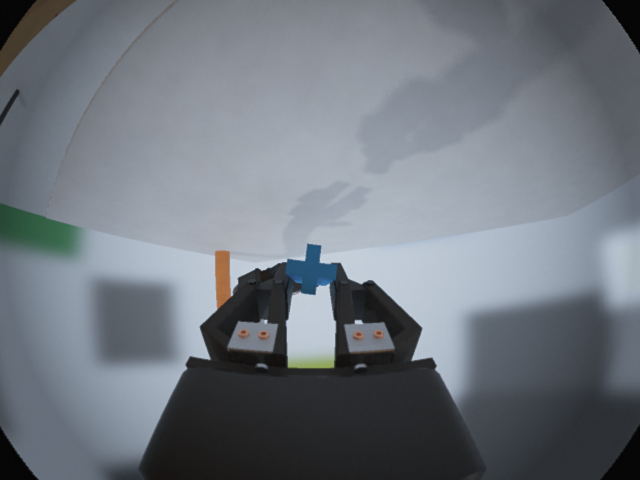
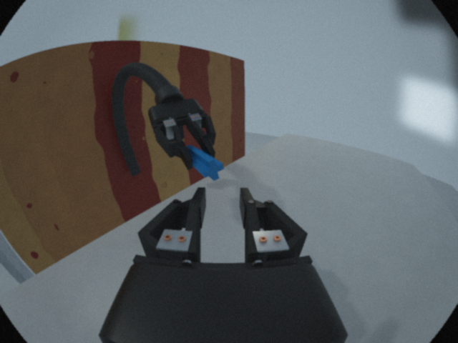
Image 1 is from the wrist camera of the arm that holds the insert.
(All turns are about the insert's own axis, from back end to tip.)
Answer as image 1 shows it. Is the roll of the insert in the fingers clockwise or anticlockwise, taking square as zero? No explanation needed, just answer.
clockwise
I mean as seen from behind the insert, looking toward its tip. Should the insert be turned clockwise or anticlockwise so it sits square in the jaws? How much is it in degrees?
7° anticlockwise
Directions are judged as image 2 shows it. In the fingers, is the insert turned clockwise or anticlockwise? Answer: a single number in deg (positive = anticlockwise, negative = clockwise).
+7
